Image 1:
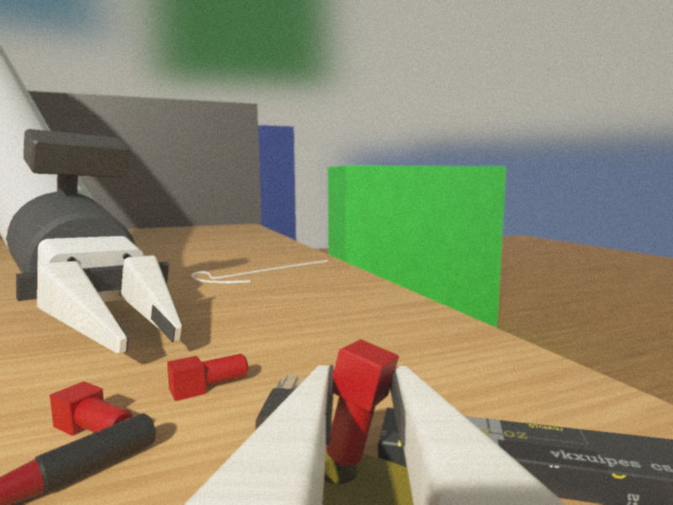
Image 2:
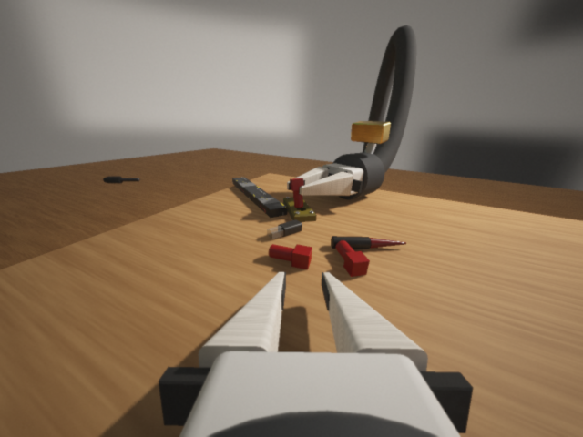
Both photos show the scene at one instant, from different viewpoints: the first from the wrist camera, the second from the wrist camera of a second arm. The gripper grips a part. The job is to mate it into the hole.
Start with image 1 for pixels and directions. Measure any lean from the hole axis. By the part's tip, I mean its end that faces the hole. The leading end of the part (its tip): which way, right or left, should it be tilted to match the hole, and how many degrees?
Right, 13°

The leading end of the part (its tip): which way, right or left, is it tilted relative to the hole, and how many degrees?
Left, 13°

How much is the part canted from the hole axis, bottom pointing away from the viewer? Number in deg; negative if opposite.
+1

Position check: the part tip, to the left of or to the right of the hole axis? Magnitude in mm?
2 mm right

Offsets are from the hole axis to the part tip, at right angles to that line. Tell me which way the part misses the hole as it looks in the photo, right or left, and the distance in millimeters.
Right, 2 millimeters

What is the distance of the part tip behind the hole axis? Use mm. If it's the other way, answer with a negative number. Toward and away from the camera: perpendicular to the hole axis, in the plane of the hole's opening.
+3

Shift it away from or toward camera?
Toward
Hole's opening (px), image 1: (338, 470)
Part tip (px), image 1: (342, 456)
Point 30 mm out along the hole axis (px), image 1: (337, 384)
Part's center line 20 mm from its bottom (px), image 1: (357, 402)
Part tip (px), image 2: (299, 207)
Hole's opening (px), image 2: (301, 209)
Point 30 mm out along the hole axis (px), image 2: (302, 187)
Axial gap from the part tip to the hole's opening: 3 mm
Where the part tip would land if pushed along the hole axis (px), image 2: (298, 209)
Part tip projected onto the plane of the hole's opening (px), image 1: (342, 464)

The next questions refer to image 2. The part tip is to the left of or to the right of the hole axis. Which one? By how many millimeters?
3 mm left

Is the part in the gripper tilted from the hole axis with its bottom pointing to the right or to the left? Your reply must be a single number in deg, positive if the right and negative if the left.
+9
